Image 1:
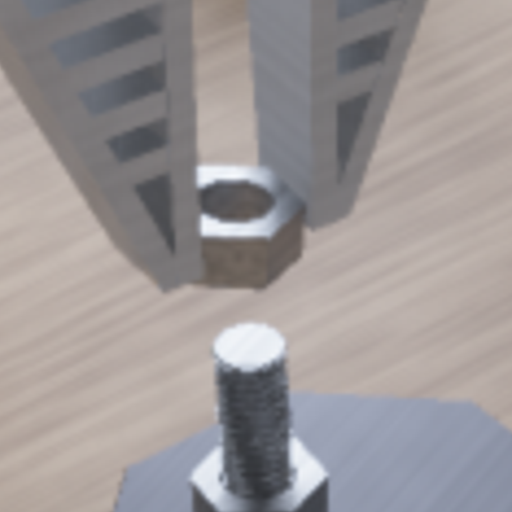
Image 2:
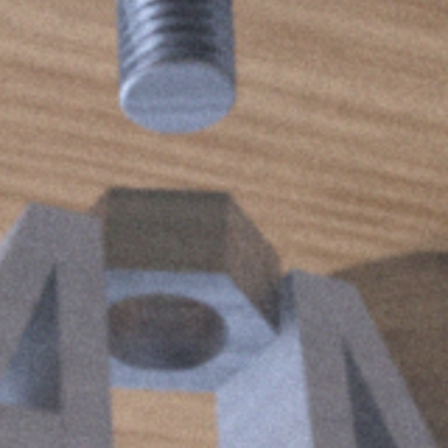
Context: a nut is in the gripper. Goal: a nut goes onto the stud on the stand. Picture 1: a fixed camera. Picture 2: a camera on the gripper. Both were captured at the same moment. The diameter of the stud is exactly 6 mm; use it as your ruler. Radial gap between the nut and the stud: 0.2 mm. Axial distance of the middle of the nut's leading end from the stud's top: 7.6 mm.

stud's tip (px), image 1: [249, 345]
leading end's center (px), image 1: [231, 255]
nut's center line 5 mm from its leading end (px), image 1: [233, 202]
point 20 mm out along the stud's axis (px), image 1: [233, 133]
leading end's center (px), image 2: [166, 247]
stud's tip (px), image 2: [178, 100]
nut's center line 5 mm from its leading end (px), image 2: [161, 331]
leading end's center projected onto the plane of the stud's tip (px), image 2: [161, 120]
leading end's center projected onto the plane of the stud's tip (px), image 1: [237, 334]

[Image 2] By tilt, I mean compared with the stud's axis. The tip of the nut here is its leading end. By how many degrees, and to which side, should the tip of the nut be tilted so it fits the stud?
4° to the left

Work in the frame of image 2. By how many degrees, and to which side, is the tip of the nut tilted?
4° to the right

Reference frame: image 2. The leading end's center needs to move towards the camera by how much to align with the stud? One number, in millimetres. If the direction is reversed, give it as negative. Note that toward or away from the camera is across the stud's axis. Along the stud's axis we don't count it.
1.6

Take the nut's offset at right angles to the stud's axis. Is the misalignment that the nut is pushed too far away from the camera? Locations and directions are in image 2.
Yes

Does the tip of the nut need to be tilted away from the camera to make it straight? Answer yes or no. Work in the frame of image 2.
no
